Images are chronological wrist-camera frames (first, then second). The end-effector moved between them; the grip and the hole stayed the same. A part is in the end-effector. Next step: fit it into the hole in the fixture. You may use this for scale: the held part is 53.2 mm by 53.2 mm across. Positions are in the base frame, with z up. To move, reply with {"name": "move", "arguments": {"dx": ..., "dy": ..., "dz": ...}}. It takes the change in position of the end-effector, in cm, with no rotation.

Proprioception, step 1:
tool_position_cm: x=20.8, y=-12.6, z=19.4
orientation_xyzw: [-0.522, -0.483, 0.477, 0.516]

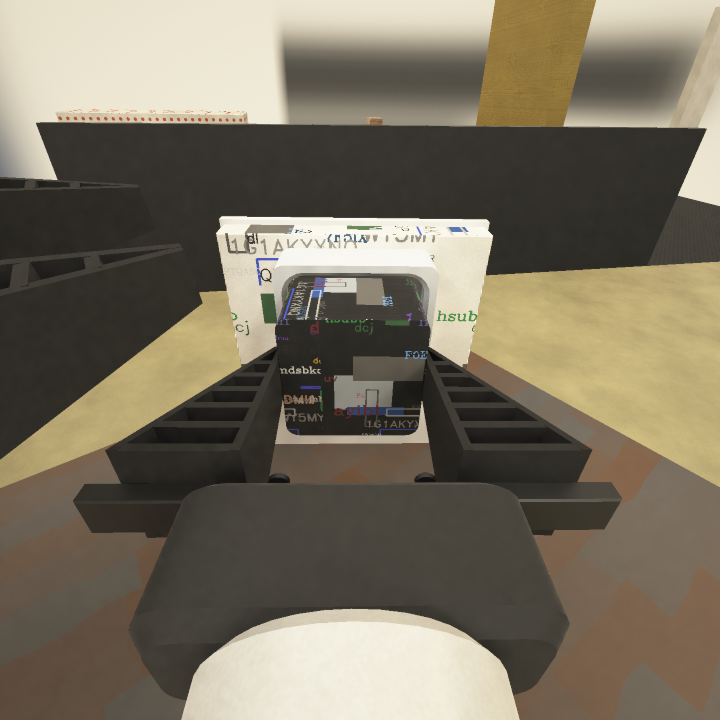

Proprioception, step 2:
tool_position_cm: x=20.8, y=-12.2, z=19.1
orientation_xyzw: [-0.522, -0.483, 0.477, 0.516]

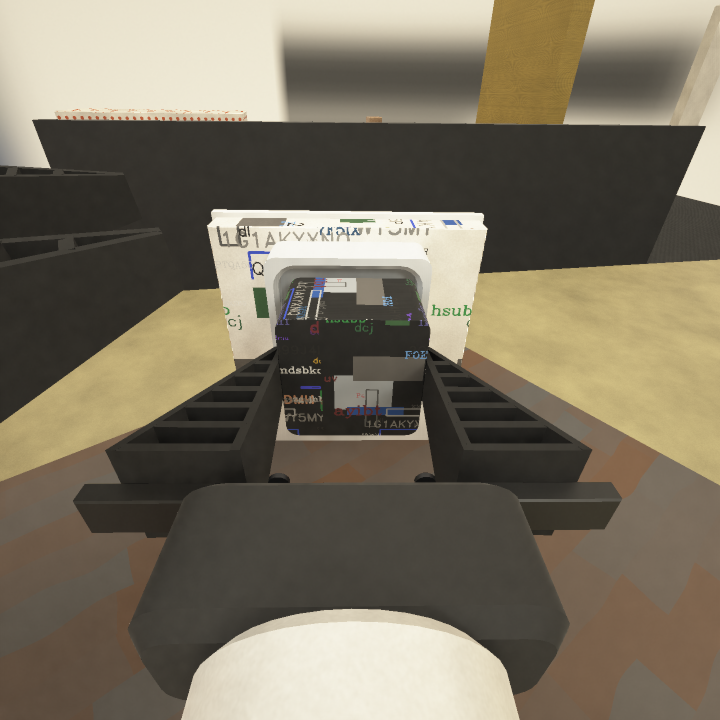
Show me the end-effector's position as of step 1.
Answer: x=20.8, y=-12.6, z=19.4

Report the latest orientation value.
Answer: [-0.522, -0.483, 0.477, 0.516]
